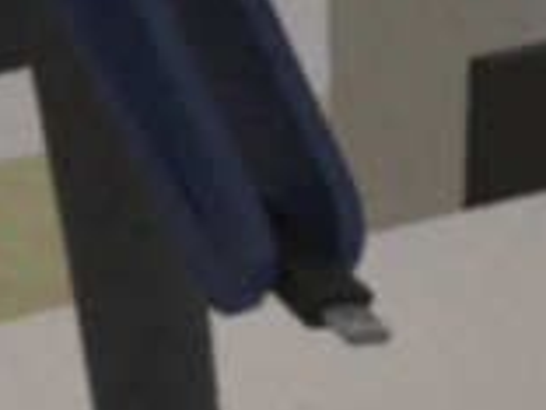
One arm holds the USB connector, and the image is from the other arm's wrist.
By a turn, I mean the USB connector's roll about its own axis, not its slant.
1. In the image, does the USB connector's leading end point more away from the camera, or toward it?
toward

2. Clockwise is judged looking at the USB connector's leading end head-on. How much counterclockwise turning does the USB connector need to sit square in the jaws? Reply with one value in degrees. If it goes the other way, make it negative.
16
